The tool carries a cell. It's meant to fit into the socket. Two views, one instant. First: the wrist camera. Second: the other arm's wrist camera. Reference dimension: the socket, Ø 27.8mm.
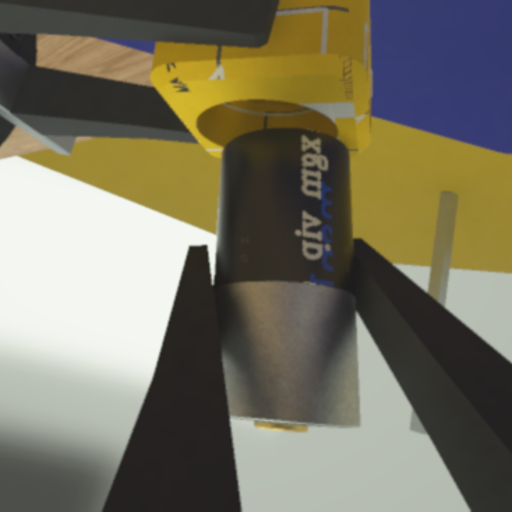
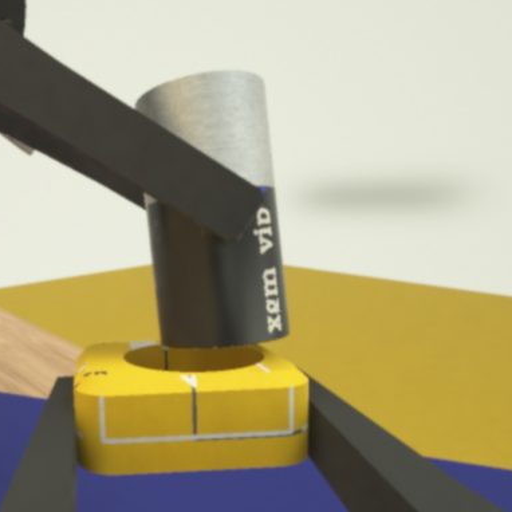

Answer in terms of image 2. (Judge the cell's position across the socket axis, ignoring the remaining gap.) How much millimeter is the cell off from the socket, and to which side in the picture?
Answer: 6.4 mm to the right
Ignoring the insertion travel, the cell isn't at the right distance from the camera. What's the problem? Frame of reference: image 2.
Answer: It's too far from the camera.
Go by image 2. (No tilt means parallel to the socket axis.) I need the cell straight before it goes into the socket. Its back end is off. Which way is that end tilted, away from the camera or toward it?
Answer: Away from the camera.
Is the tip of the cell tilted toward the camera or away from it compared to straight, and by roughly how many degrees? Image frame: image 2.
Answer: Toward the camera, 3°
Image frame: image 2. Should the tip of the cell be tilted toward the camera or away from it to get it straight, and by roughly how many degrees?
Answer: Away from the camera, 3°
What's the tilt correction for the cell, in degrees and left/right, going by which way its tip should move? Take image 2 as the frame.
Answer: 5° left
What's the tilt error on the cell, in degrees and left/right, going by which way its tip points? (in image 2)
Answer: 5° right
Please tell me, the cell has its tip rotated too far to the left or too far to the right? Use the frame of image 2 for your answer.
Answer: Too far to the right.
